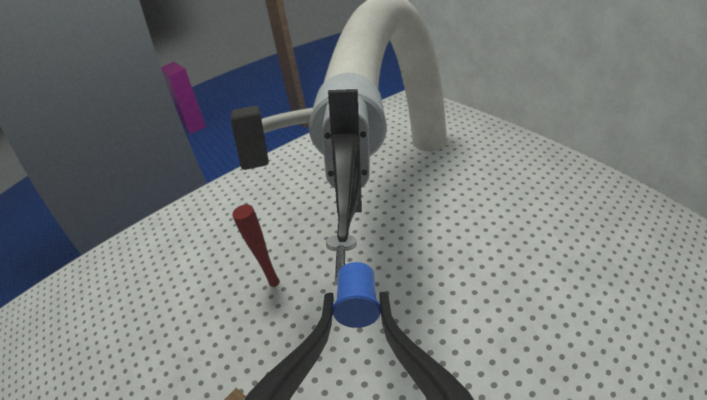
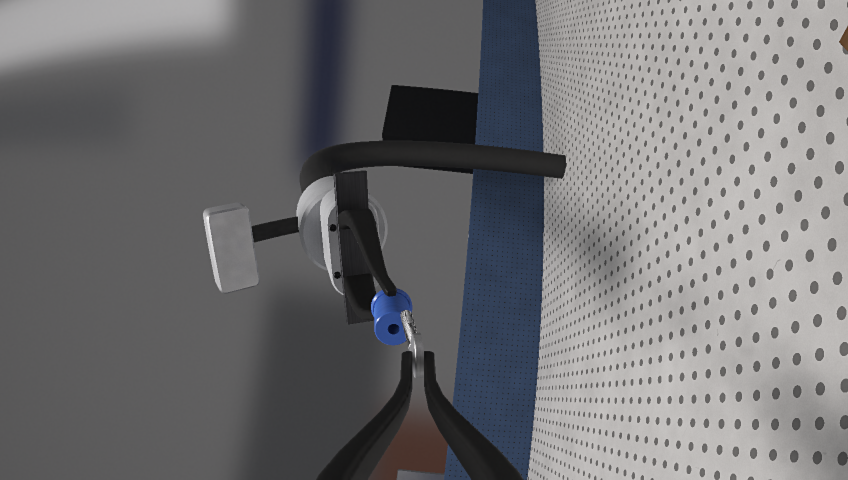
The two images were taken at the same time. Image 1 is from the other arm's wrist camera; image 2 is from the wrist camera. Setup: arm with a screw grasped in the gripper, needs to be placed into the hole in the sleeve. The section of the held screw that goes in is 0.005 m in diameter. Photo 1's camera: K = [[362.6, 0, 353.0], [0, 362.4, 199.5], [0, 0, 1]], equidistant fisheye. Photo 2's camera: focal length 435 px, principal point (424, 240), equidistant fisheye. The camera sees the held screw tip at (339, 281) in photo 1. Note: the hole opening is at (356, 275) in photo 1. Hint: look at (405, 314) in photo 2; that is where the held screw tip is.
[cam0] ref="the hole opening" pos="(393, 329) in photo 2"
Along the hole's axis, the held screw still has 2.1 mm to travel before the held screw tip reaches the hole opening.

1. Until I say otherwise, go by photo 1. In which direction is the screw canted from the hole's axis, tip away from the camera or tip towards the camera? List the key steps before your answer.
Tip at (339, 281)
30 mm back along its center line: (341, 246)
If it were straight, that would be at (341, 244)
The difference has a component of 2.3 px away from the camera
At about 1.47 px/mm, that's 2.3 / 1.47 = 1.6 mm
Its tail end leans asin(1.6 / 30) = 3° that way, so its tip points towards the camera
Final answer: towards
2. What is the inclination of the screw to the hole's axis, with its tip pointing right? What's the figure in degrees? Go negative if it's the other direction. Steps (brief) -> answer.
Tip at (339, 281)
30 mm back along its center line: (341, 246)
If it were straight, that would be at (341, 244)
The difference has a component of 0.1 px left
At about 1.84 px/mm, that's 0.1 / 1.84 = 0.1 mm
Its tail end leans asin(0.1 / 30) = 0° that way
Final answer: 0
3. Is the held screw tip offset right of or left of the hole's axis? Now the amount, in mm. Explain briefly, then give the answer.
Tip at (339, 281), hole at (356, 275)
Gap along the axis ≈ 2.1 mm
Pushed straight in, it lands at (339, 284)
Its miss has a component of 16.4 px left
Scale that way ≈ 2.15 px/mm
Offset = 16.4 / 2.15 = 7.6 mm
Final answer: left, 7.6 mm
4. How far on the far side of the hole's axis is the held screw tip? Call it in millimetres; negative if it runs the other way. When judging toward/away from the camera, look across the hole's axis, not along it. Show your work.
Photo 1: tip at (339, 281), hole at (356, 275)
Photo 2: tip at (405, 314), hole at (393, 329)
Let g be the gap along the axis, d the offset away from photo 1's camera, and s the offset to the right in photo 1
s ≈ -7.6 mm
In photo 1 it looks -2.7 mm out along the axis: 0.66 g - 0.75 d - 0.03 s = -2.7
In photo 2 it looks 5.7 mm across the axis (right is positive): 1.0 d + 0.01 s = 5.7
Solving: g = 2.1 mm, d = 5.8 mm
Final answer: 5.8
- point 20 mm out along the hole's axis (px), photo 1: (355, 249)
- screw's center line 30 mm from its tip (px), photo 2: (415, 350)
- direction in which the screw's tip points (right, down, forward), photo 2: [-0.16, -0.28, 0.95]
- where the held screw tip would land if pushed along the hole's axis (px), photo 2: (405, 312)
